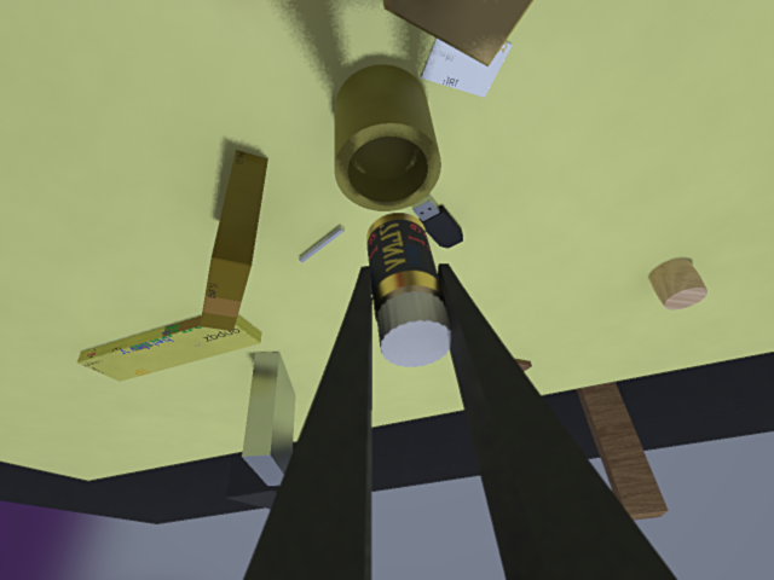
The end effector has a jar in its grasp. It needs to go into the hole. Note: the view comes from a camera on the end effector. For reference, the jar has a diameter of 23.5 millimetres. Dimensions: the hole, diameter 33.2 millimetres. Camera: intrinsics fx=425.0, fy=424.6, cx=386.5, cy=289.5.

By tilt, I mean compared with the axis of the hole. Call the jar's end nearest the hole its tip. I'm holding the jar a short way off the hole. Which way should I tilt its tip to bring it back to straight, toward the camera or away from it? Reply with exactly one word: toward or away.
toward
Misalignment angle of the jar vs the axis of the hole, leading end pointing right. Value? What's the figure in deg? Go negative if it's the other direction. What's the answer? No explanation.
-3
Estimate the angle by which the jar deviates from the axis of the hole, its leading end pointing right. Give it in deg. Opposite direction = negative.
-3
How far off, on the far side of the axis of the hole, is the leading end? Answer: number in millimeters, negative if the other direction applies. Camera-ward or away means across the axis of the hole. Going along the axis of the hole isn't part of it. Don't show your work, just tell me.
10.3
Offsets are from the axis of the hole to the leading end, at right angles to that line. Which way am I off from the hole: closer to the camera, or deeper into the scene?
Deeper into the scene.
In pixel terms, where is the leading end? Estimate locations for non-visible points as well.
[395, 234]
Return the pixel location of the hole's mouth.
[388, 171]
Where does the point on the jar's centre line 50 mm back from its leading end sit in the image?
[414, 330]
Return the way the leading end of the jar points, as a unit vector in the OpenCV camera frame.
[-0.10, -0.69, 0.72]
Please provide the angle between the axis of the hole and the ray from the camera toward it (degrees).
38°
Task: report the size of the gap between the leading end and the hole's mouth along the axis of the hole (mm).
26.0 mm
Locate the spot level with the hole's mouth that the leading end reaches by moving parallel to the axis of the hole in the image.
[390, 191]
